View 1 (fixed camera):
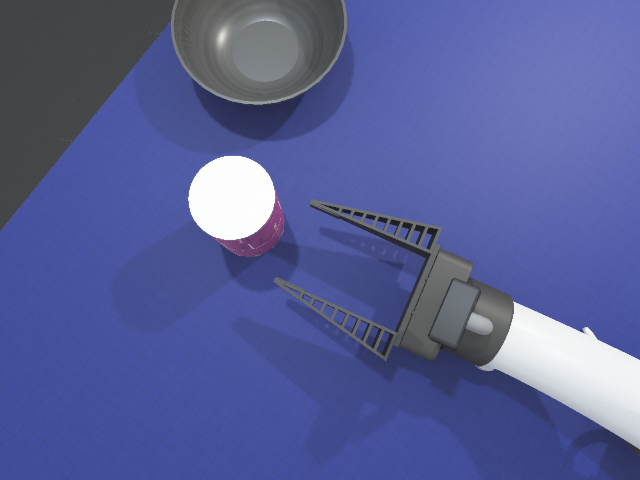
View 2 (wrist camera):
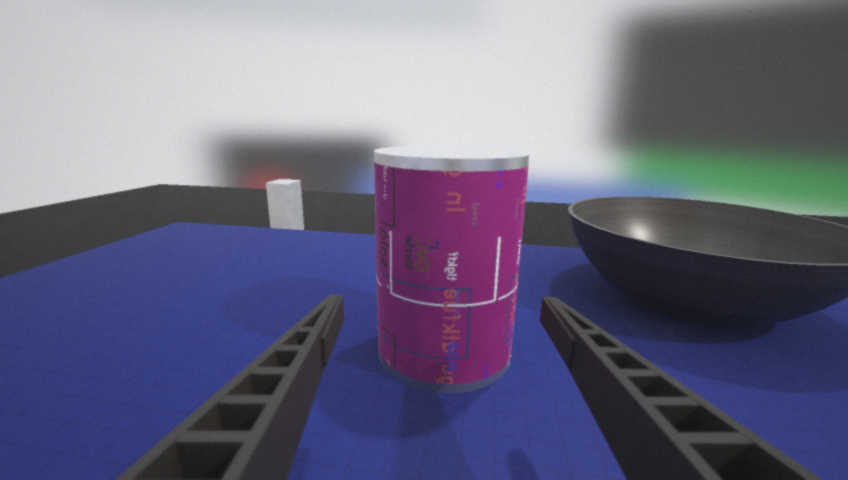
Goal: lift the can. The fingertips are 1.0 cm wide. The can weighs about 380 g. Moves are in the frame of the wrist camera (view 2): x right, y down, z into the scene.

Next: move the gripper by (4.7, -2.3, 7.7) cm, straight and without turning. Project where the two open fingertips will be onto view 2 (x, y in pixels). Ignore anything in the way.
(452, 245) and (582, 246)

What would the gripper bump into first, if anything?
The can

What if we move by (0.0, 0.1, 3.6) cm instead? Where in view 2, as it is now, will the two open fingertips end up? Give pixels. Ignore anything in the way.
(359, 295) and (518, 296)

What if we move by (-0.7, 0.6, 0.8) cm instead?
(330, 319) and (517, 320)

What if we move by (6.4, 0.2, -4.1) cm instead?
(543, 340) and (812, 342)

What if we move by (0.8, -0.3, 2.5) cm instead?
(373, 291) and (542, 292)

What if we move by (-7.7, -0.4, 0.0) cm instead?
(143, 295) and (342, 297)

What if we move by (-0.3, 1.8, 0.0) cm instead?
(335, 355) and (531, 356)

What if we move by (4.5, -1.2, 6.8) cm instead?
(448, 264) and (583, 265)

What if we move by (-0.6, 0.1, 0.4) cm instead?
(331, 308) and (523, 310)
